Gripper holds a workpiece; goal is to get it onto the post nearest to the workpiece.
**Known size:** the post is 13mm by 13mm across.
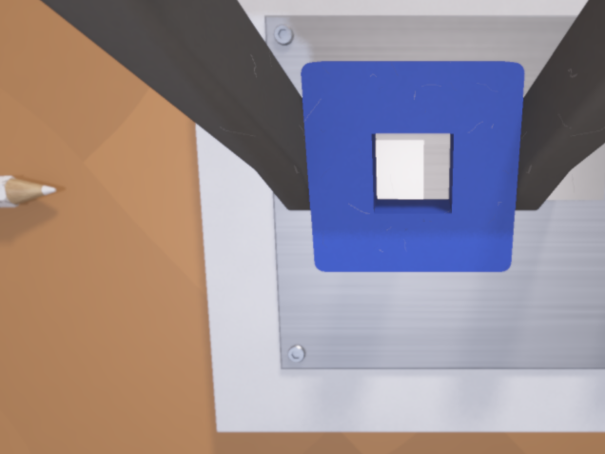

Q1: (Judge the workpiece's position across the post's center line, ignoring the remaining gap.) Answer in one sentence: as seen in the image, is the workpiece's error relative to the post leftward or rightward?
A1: Its error is rightward.
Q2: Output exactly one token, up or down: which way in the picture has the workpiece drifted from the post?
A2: up
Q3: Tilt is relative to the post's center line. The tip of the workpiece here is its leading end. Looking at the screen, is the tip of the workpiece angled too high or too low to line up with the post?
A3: Too high
